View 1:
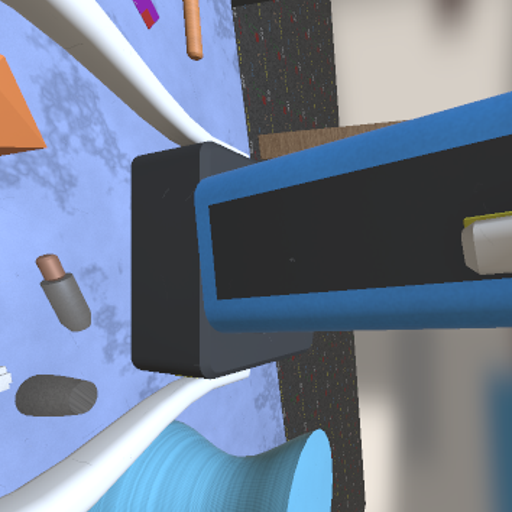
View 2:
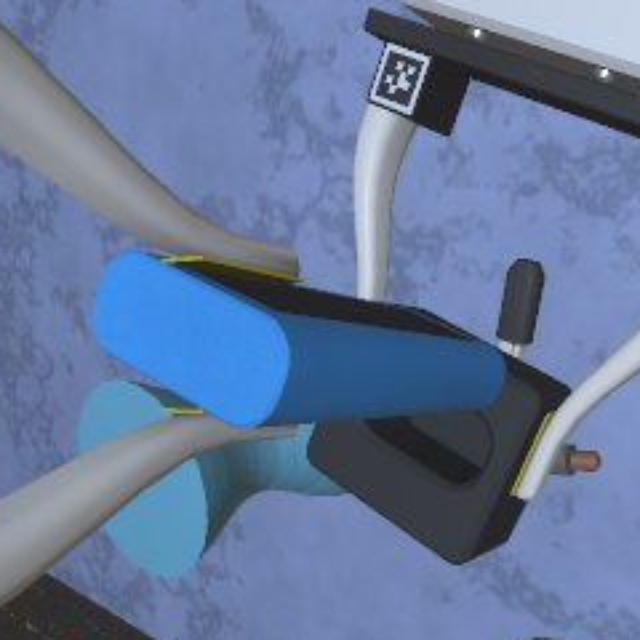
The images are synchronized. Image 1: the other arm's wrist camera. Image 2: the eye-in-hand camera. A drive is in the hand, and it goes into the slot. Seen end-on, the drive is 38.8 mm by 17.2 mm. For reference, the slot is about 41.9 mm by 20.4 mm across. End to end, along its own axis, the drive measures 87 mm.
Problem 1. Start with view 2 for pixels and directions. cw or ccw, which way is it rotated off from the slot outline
ccw
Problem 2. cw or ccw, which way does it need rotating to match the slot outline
cw
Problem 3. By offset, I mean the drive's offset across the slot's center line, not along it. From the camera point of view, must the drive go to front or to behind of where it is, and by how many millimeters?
To behind, 8.3 mm
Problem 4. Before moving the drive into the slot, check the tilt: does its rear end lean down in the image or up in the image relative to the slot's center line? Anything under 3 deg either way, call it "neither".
neither
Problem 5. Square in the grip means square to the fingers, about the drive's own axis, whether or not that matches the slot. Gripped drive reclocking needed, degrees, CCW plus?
+24°
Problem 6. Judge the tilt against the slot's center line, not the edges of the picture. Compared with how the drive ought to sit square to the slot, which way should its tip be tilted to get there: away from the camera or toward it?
Toward it
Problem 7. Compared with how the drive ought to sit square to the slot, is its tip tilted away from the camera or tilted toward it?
Away from the camera
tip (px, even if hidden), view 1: (225, 255)
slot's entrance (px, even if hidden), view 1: (265, 256)
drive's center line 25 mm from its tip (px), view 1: (307, 244)
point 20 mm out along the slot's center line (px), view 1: (323, 254)
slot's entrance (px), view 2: (419, 424)
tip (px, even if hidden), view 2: (438, 357)
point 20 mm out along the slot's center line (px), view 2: (375, 429)
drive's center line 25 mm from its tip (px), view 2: (390, 353)
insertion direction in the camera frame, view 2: [0.46, -0.03, 0.89]
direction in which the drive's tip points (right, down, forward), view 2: [0.38, -0.02, 0.92]
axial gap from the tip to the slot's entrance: 2.3 mm
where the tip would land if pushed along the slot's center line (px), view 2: (442, 358)
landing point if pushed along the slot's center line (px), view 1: (218, 256)
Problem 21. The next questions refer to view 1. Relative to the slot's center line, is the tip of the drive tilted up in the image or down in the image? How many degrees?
4 deg down
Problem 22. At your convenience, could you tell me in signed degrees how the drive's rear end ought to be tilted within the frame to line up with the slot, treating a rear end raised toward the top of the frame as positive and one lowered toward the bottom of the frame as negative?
-4°
